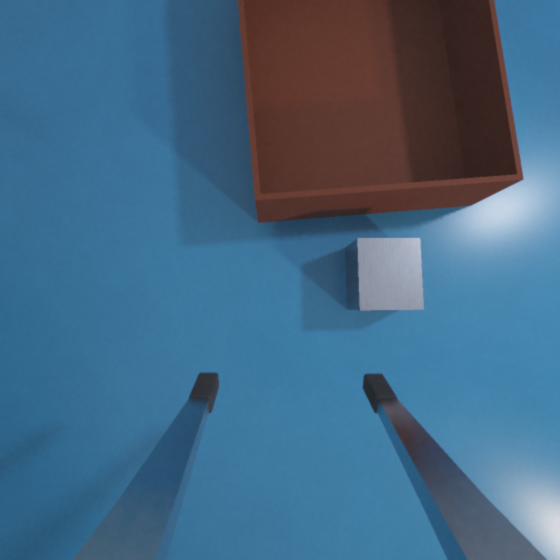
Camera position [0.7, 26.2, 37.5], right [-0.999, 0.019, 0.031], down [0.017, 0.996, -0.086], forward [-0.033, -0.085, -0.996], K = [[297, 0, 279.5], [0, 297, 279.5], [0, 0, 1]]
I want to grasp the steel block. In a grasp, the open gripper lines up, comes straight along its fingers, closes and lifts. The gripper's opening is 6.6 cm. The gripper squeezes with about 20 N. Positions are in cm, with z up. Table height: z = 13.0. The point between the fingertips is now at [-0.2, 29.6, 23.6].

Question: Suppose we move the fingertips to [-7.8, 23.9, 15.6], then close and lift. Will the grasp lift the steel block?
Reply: Yes.

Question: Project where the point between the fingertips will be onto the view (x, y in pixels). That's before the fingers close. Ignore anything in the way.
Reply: [382, 273]

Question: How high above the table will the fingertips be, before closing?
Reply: 2.6 cm

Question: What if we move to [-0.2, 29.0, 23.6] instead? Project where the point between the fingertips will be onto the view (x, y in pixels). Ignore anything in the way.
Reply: [291, 366]

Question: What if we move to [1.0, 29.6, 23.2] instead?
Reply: [264, 379]

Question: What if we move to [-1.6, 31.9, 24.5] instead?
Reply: [326, 439]

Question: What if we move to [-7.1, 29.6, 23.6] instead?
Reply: [439, 376]
